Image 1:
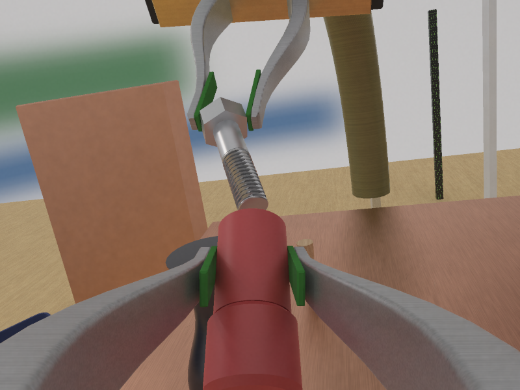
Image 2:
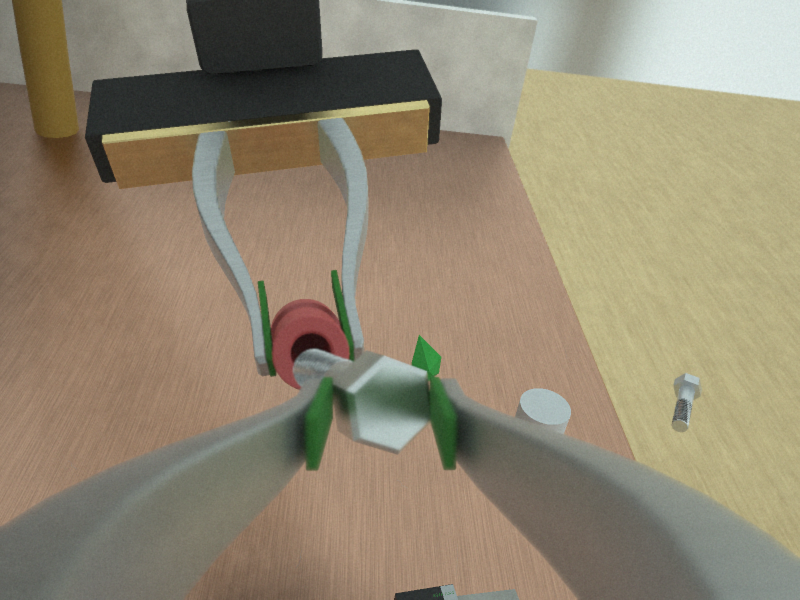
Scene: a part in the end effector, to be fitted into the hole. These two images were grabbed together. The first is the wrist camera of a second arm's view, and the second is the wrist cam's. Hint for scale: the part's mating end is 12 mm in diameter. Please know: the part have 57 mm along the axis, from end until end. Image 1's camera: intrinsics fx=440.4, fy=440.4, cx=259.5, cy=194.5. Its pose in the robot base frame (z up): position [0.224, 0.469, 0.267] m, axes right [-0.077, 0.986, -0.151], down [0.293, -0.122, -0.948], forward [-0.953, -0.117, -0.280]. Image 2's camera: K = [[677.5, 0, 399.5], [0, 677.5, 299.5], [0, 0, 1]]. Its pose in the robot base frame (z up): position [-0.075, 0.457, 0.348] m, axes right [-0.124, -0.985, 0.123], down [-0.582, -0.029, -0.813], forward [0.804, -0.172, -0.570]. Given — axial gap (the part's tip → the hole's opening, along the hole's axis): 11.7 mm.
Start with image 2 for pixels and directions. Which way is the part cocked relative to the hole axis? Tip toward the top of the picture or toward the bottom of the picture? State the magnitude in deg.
1° down

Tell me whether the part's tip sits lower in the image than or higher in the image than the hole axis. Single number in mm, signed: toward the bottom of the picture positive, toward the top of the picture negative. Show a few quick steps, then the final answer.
Tip at [312, 369], hole at [311, 353]
Gap along the axis ≈ 11.7 mm
Pushed straight in, it lands at [310, 362]
Its miss has a component of 8.8 px toward the bottom of the picture
Scale that way ≈ 3.28 px/mm
Offset = 8.8 / 3.28 = 2.7 mm
Answer: +2.7

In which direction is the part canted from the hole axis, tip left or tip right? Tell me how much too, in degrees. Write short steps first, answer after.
Tip at [312, 369]
50 mm back along its center line: [380, 400]
If it were straight, that would be at [322, 408]
The difference has a component of 58.8 px right
At about 4.63 px/mm, that's 58.8 / 4.63 = 12.7 mm
Its rear end leans asin(12.7 / 50) = 15° that way, so its tip points left
Answer: 15° left
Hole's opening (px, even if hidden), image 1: [252, 229]
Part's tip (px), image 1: [253, 207]
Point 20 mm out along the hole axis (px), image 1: [252, 186]
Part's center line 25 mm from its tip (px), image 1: [237, 162]
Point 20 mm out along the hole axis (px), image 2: [314, 364]
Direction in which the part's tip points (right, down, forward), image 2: [-0.42, -0.05, 0.91]
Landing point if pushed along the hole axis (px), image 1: [253, 233]
